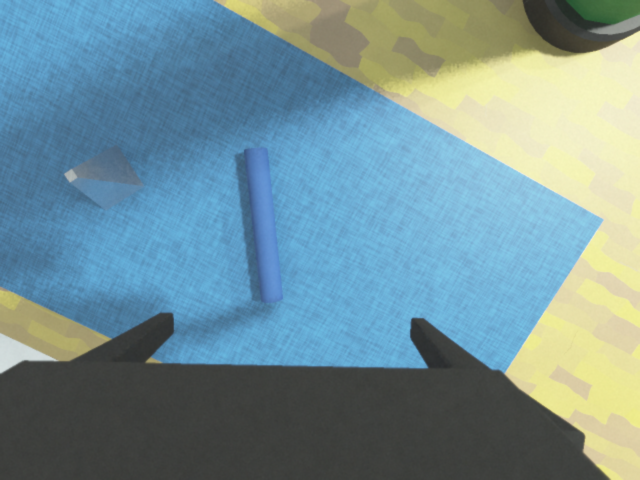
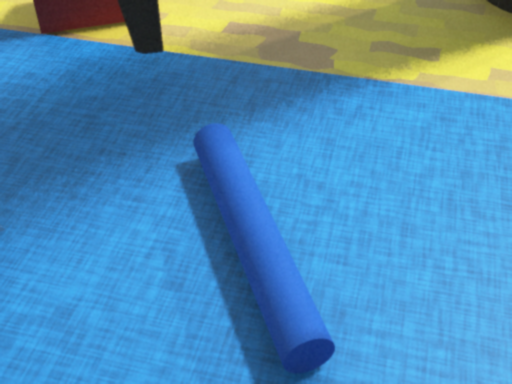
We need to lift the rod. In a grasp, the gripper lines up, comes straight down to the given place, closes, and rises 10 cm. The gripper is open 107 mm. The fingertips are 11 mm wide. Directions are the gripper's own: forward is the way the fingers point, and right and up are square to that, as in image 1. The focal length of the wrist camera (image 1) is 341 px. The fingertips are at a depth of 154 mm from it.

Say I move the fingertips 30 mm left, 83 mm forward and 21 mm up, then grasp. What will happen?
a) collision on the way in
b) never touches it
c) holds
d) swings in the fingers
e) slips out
b
